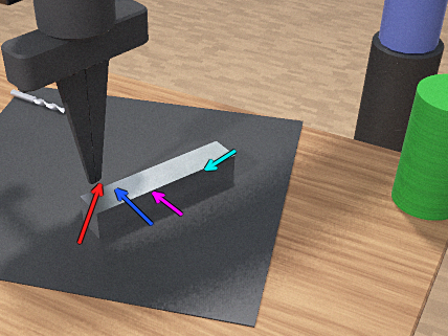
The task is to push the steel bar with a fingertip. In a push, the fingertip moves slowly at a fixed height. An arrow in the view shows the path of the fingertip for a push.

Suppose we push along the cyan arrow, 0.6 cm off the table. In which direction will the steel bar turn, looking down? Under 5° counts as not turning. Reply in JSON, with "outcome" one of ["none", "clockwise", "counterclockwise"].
{"outcome": "none"}
